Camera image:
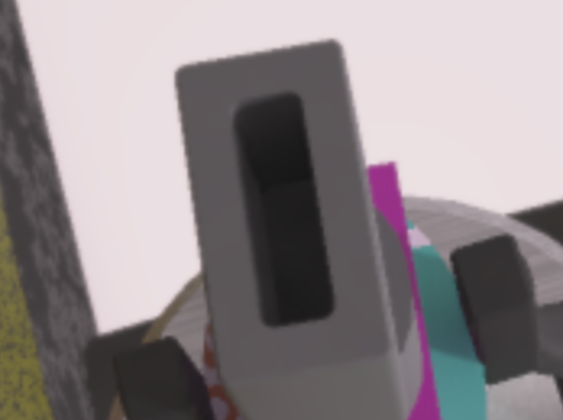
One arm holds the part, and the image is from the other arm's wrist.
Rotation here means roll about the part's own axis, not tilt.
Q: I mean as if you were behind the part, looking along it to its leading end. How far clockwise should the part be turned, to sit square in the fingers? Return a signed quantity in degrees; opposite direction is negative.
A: +7
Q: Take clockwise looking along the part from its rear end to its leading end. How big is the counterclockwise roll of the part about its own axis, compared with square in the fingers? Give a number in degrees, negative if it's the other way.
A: +7
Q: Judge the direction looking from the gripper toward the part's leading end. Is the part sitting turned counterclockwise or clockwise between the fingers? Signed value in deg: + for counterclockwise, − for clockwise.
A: +7
